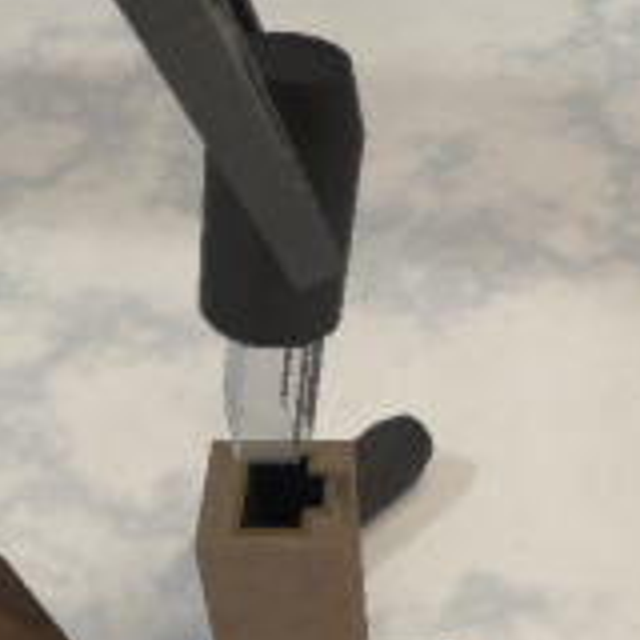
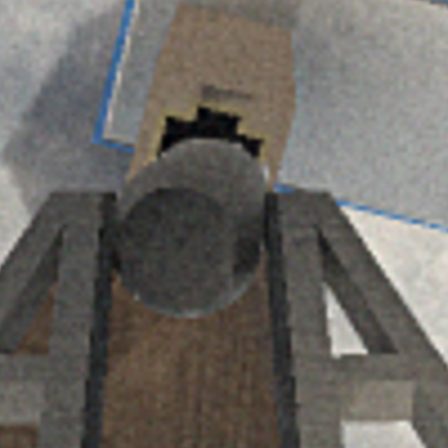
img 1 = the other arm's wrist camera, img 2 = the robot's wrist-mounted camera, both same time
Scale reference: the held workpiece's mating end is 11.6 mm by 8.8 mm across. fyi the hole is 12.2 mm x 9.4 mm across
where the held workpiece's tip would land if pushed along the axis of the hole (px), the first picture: (269, 503)
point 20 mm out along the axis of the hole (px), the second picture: (199, 206)
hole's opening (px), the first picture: (275, 491)
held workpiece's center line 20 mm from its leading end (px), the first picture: (273, 269)

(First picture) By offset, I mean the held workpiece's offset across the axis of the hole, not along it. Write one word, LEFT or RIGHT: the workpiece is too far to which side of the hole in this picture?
LEFT

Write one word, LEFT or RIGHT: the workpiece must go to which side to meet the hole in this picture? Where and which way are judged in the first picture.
RIGHT
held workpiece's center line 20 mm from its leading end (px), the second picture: (201, 214)
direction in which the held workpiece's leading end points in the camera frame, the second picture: [0.12, -0.01, 0.99]

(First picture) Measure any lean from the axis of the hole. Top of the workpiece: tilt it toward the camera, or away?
Toward
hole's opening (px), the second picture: (208, 154)
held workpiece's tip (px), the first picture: (259, 430)
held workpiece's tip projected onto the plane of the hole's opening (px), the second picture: (222, 161)

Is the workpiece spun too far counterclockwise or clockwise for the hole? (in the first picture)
Counterclockwise

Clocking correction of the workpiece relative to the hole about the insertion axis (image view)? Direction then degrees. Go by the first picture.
CW 14.2 deg
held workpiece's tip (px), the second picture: (218, 190)

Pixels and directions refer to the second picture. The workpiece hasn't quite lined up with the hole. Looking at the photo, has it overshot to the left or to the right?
It has overshot to the right.

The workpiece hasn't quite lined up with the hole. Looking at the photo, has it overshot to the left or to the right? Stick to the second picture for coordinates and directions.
It has overshot to the right.
